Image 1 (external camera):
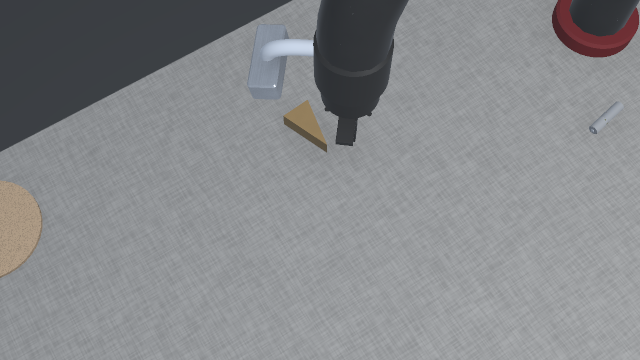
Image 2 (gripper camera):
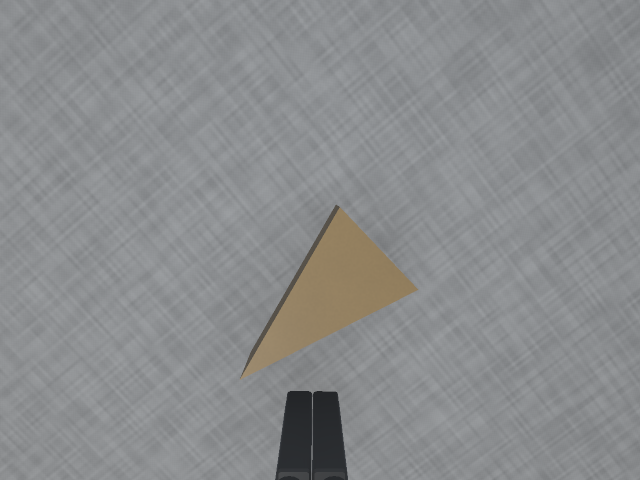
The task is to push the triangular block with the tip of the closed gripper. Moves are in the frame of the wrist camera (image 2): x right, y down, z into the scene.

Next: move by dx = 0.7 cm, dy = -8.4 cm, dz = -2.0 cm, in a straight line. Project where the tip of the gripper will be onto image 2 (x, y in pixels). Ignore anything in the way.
(336, 139)

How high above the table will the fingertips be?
1.6 cm

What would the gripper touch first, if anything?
The triangular block
